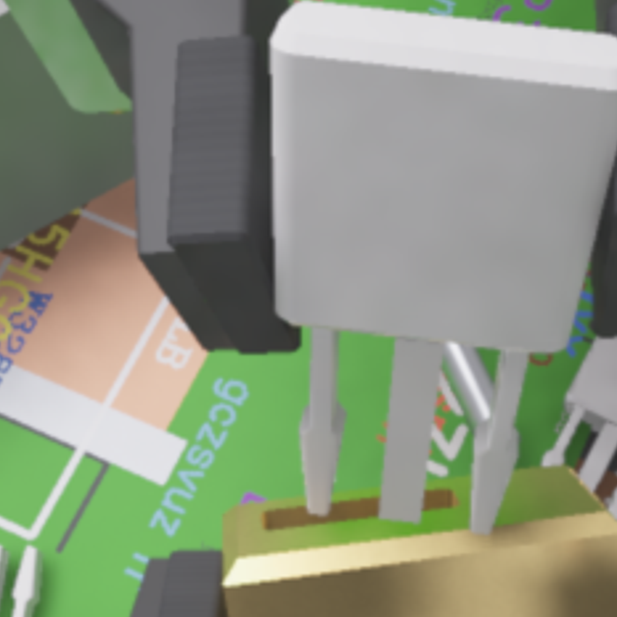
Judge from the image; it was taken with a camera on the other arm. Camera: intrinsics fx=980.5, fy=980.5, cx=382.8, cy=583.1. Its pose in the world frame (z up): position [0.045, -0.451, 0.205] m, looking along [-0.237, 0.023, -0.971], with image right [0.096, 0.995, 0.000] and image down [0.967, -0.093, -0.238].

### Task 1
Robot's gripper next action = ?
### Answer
Swing the held clip's rear end 7° to the left and 21° further from the camera, pivoting on its tip. Roll it 14° anticlockwise, as seen from its rear end. Move the held clip 4 mm to the left and 6 mm further from the camera. Then slide it straight in.
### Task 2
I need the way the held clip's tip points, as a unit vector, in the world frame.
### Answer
[0.45, -0.11, -0.89]
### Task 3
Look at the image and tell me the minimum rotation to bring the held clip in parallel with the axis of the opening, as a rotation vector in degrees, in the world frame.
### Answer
[4, -22, 5]
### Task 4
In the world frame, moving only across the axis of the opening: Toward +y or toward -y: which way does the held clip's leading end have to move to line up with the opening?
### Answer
-y
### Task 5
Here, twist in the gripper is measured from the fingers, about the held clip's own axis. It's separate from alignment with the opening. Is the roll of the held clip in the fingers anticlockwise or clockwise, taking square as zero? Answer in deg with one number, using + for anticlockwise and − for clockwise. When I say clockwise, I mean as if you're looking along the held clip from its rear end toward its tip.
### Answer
-2
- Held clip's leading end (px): [400, 507]
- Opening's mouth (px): [359, 508]
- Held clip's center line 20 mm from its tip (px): [419, 350]
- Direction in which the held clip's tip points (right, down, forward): [-0.07, 0.65, 0.75]
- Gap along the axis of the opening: 3 mm
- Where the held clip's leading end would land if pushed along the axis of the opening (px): [402, 529]
